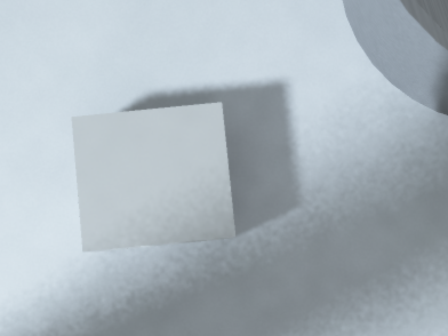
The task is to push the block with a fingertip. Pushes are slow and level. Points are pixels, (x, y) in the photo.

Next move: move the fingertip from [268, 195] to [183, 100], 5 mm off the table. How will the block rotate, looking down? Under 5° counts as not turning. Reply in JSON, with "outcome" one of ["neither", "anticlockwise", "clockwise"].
{"outcome": "anticlockwise"}
